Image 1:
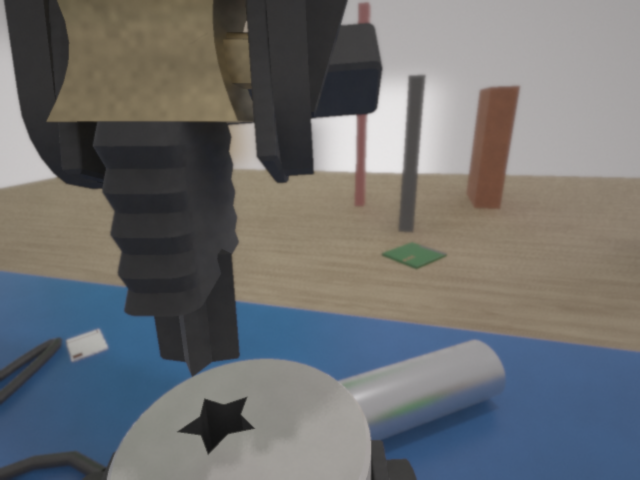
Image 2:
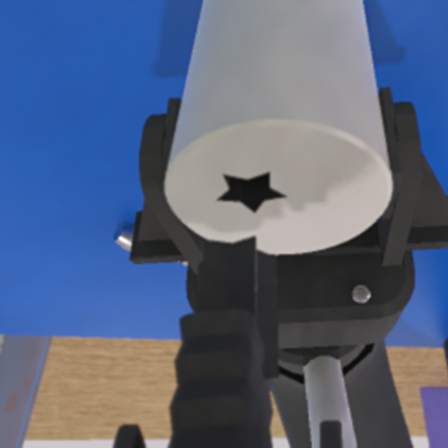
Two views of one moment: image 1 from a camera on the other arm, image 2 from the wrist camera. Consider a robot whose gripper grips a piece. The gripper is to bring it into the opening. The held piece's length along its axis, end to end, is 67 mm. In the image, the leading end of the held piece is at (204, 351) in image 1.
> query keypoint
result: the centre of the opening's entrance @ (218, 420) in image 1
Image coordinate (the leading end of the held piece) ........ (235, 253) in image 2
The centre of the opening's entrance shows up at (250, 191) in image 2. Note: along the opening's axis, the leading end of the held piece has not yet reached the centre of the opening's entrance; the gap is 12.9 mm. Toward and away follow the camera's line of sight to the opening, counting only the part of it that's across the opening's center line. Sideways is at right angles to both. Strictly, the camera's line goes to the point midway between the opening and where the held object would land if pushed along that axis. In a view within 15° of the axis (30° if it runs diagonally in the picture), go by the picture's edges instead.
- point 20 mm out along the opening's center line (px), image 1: (204, 318)
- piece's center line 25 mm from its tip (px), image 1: (187, 205)
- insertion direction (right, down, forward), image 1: [0.04, 0.96, 0.29]
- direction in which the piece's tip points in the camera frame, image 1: [0.00, 0.95, 0.31]
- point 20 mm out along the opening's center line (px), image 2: (242, 300)
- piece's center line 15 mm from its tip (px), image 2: (231, 351)
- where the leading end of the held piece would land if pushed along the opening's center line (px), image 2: (241, 187)
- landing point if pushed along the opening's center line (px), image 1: (213, 414)
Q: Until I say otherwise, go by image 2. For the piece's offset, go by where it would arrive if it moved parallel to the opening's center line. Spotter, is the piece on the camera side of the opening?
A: Yes
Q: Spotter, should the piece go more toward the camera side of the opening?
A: No
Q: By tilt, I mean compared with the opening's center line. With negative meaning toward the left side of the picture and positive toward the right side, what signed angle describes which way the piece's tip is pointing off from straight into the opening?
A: -2.3°
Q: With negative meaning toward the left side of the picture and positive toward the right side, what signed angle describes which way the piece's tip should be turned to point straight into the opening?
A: +2.3°
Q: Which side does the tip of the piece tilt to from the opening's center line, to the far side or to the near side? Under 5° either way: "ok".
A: ok
